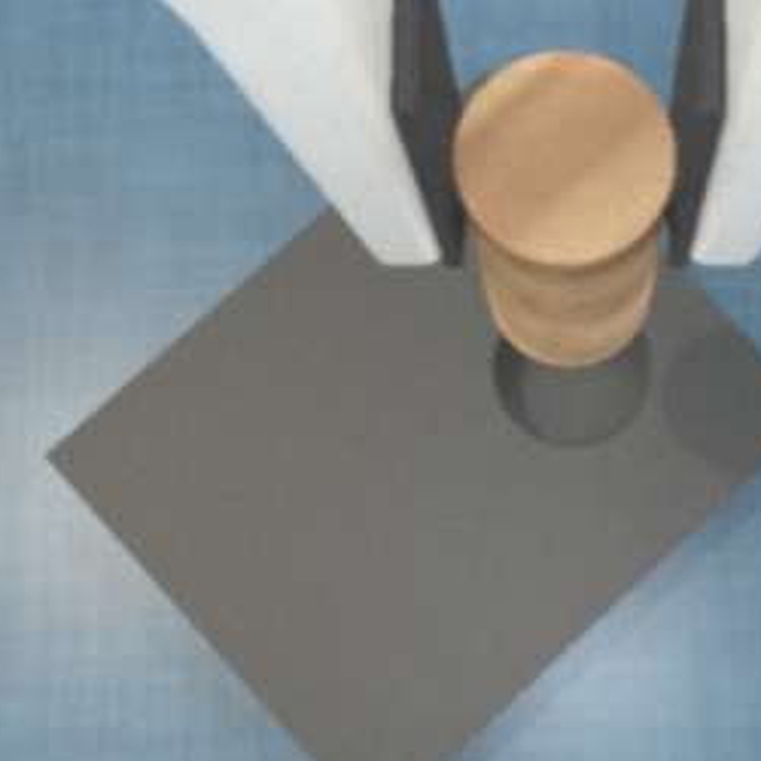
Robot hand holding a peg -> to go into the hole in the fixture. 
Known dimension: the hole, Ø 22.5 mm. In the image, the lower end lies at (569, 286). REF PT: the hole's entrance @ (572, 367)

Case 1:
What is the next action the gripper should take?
It's lined up and straight, so slide it straight in.

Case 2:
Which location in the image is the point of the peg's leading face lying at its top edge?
(569, 207)

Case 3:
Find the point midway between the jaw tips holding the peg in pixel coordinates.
(566, 196)

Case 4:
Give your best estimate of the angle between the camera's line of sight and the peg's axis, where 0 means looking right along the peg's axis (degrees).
14

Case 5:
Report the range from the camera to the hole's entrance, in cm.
21.6 cm

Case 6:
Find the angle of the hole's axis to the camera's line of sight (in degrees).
11

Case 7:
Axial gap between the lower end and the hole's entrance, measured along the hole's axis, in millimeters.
Unclear from nearly end-on: probably 39 to 62 mm. A look from the side would help.

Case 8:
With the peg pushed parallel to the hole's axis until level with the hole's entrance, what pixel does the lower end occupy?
(573, 369)

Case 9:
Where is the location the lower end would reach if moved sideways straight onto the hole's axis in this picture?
(568, 284)

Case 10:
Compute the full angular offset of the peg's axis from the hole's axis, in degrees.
0
